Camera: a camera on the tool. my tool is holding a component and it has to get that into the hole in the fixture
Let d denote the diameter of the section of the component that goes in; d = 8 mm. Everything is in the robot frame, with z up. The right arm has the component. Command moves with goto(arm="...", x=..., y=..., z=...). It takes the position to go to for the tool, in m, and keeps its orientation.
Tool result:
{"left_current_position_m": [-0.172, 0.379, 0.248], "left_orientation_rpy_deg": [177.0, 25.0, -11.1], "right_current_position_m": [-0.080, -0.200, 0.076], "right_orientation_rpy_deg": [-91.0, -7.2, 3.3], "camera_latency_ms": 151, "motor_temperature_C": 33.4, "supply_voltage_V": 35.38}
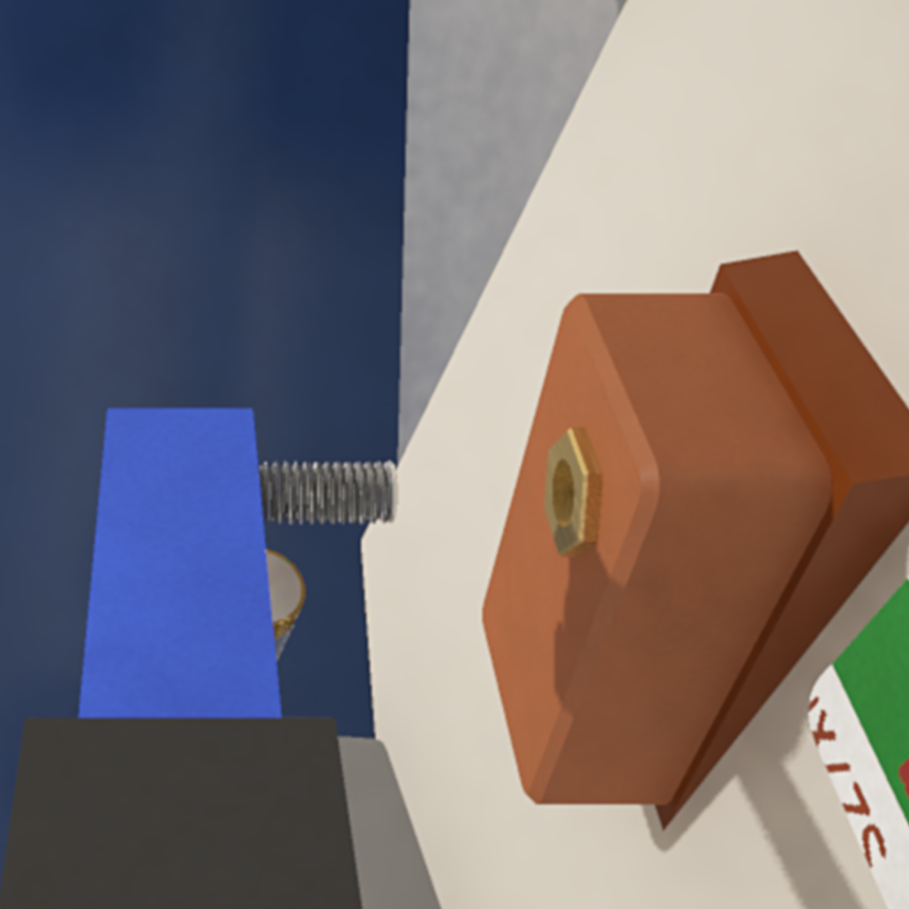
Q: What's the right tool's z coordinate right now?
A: 0.076

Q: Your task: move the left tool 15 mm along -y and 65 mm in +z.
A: goto(arm="left", x=-0.172, y=0.364, z=0.313)

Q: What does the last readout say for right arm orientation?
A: [-91.0, -7.2, 3.3]
